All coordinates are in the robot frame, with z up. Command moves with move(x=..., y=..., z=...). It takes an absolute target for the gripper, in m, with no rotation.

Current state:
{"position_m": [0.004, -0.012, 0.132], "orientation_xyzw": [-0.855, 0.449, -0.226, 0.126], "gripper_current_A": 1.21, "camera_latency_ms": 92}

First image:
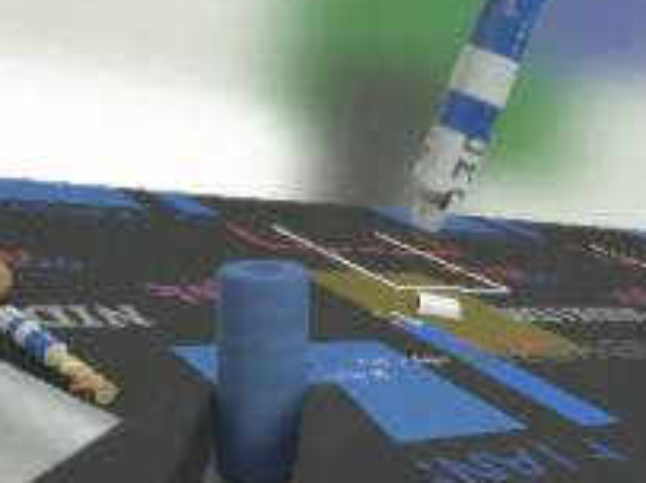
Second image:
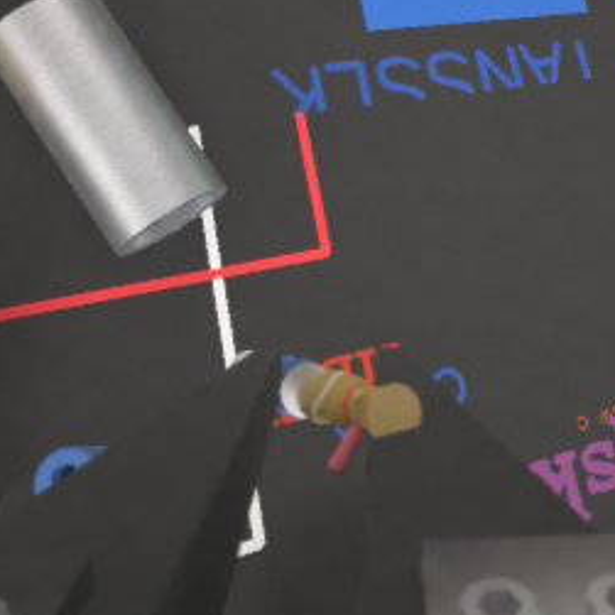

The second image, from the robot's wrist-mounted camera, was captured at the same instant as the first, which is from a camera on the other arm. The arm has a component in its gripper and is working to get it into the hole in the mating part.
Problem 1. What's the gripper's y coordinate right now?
-0.012

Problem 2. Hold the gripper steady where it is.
move(x=0.004, y=-0.012, z=0.132)
